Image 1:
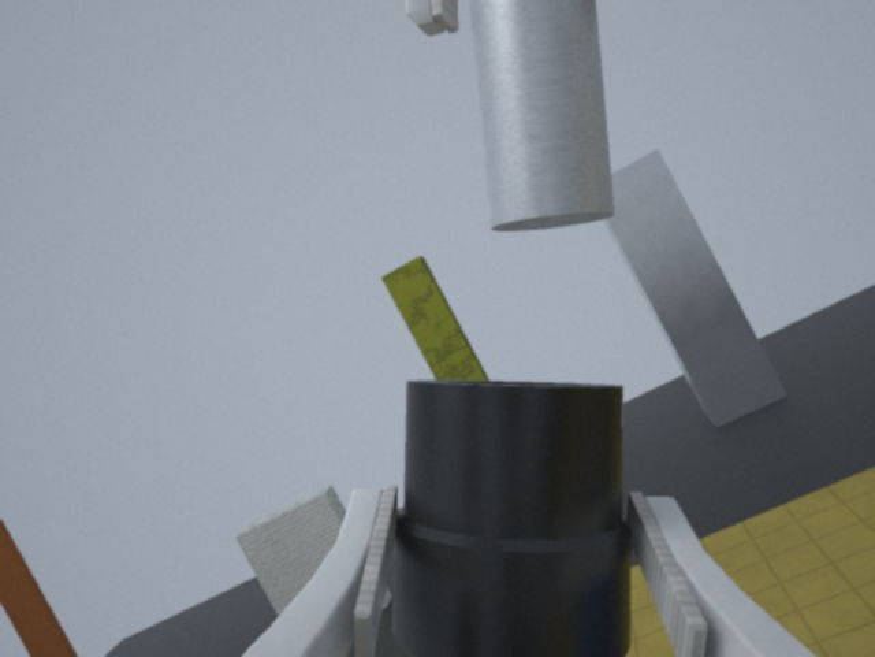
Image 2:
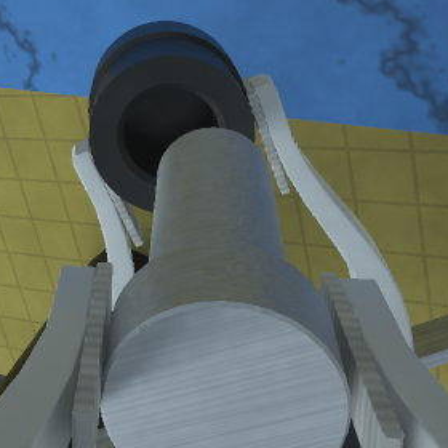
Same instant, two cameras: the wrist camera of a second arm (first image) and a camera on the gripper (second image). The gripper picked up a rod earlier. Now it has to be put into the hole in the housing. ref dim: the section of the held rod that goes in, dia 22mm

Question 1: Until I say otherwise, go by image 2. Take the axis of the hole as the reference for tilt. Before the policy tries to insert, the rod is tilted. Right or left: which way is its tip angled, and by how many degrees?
Right, 6 degrees
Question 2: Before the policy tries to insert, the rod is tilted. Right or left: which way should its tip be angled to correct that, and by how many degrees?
Left, 6 degrees
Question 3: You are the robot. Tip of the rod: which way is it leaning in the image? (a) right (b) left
a
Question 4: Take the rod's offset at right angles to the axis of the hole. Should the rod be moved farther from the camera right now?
No
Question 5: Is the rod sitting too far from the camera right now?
Yes
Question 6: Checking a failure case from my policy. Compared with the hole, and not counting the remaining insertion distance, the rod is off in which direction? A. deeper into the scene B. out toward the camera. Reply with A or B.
A
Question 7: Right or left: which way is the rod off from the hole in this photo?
It's off to the right.
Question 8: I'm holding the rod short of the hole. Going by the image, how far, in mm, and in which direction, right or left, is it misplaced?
6.7 mm, right
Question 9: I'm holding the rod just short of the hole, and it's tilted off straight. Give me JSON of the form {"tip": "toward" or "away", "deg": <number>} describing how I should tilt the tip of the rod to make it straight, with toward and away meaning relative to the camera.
{"tip": "away", "deg": 6}
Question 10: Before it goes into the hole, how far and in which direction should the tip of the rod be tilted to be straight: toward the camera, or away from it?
6° away from the camera
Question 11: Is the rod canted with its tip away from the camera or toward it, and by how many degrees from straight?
Tip toward the camera, 6°
